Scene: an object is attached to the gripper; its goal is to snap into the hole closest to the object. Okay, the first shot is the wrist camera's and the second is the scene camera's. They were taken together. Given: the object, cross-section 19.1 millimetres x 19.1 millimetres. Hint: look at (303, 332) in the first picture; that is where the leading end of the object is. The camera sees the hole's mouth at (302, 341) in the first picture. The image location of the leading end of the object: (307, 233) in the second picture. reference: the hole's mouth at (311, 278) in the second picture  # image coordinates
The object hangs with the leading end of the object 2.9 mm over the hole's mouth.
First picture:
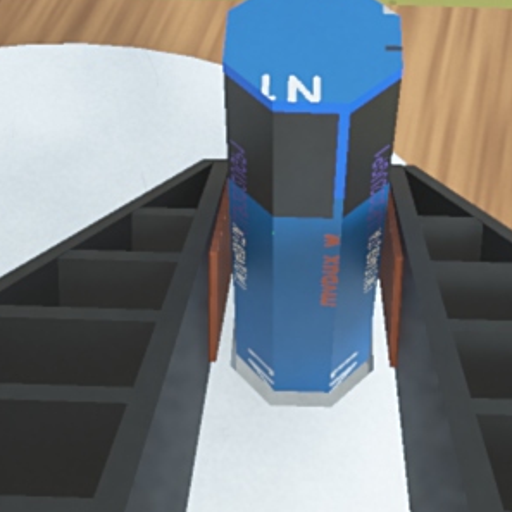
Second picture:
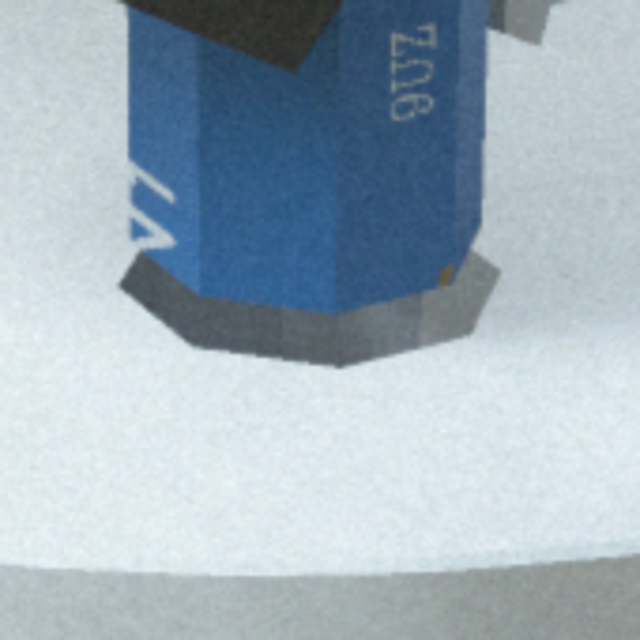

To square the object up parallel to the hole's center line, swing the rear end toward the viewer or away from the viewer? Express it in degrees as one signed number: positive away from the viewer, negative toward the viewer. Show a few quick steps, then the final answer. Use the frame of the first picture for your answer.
If it were straight, the object would be seen about 32° from end-on
It's seen about 32° from end-on
Its rear end leans 32 - 32 = 0°
=> 0
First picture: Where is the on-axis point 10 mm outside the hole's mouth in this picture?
(303, 304)
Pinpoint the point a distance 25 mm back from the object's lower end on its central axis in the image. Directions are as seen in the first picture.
(306, 229)
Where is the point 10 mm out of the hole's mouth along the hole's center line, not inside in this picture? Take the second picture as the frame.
(313, 121)
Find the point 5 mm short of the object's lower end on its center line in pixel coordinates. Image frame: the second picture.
(308, 154)
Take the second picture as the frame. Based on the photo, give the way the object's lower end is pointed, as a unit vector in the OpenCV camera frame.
[-0.08, 0.82, 0.57]
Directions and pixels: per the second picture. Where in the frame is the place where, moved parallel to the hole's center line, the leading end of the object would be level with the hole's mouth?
(306, 278)
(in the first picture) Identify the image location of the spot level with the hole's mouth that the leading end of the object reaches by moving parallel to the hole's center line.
(302, 343)
